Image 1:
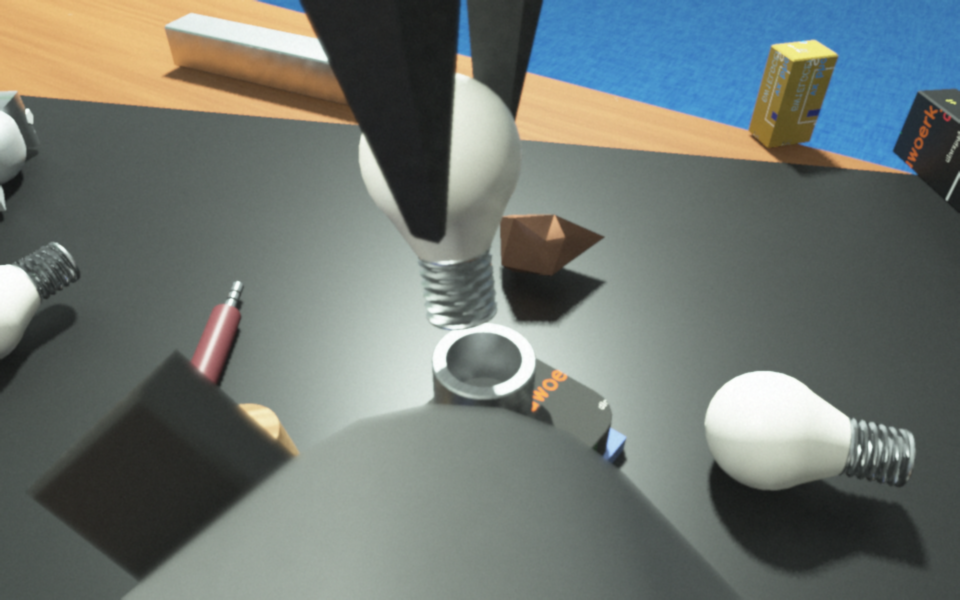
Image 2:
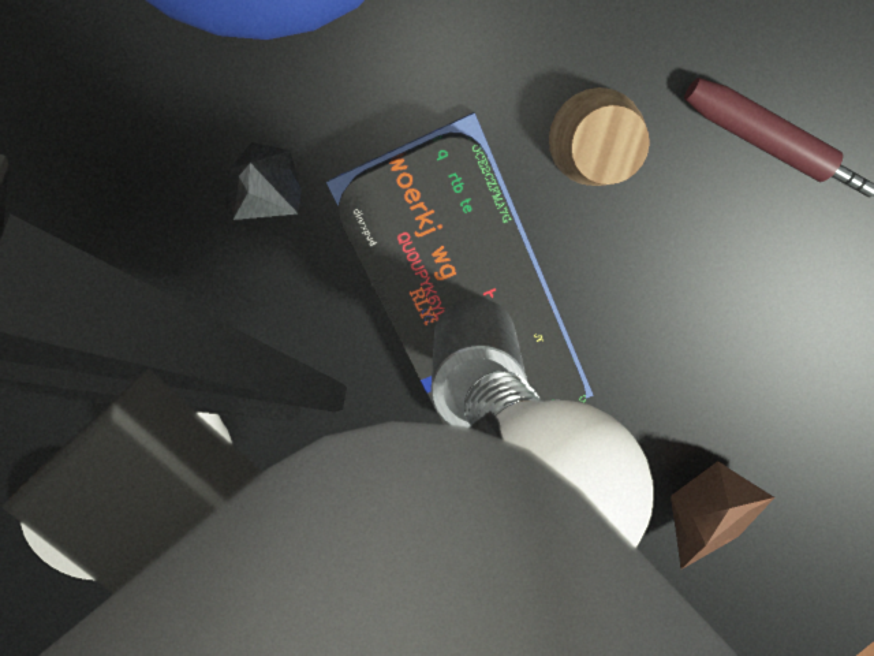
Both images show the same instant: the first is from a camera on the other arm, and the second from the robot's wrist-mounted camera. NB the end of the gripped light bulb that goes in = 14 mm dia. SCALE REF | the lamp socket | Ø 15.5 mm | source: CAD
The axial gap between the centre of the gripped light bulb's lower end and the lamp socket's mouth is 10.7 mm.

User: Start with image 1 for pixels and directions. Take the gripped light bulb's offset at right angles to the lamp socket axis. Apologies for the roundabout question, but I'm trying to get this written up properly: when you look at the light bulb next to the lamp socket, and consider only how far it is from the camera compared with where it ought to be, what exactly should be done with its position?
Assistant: Move it closer to the camera

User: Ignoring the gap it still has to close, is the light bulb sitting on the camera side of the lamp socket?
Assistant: No

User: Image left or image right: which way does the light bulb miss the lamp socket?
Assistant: Image left

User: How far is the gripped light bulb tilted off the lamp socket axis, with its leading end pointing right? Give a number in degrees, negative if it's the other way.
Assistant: 6.5

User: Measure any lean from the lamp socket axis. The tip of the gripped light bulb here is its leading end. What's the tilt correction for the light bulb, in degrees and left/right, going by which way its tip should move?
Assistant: 6.5° left

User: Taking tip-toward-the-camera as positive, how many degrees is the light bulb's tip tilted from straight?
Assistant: 15.2 degrees
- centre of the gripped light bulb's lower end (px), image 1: [462, 314]
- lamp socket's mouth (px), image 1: [483, 358]
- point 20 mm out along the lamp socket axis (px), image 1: [485, 280]
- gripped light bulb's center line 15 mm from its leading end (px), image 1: [452, 241]
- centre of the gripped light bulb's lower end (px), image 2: [495, 400]
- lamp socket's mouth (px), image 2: [479, 391]
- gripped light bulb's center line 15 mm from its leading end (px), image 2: [524, 438]
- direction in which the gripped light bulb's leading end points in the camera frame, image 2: [-0.27, -0.35, 0.90]
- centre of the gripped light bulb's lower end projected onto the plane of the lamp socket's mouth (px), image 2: [492, 377]
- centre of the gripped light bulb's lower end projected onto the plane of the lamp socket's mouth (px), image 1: [463, 354]

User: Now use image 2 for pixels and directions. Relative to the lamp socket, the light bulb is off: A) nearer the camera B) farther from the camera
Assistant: A

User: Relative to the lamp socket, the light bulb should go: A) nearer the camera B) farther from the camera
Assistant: B
